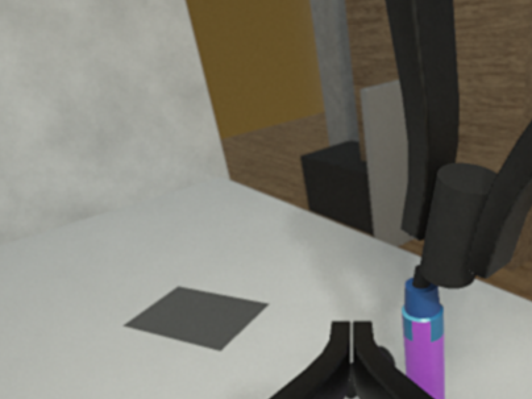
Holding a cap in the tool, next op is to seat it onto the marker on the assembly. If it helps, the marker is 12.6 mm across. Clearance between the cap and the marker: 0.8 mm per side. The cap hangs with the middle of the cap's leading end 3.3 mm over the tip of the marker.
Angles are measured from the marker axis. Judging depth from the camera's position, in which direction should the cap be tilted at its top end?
Away from the camera's position
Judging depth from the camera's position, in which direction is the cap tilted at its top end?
Toward the camera's position
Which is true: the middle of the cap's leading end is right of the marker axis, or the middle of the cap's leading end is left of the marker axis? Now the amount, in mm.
right, 8 mm
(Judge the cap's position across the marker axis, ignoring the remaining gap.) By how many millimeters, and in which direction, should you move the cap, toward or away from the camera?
9 mm away from the camera
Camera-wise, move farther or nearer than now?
Farther
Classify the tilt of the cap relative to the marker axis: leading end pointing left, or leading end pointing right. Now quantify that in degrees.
left, 11 degrees
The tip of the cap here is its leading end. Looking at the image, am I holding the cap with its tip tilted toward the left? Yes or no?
Yes
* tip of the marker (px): [420, 267]
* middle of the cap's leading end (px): [447, 271]
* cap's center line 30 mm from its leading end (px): [468, 185]
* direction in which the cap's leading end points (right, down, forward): [-0.06, 0.78, 0.62]
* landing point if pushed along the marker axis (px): [447, 280]
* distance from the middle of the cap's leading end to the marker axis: 12 mm
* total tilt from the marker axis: 14 degrees
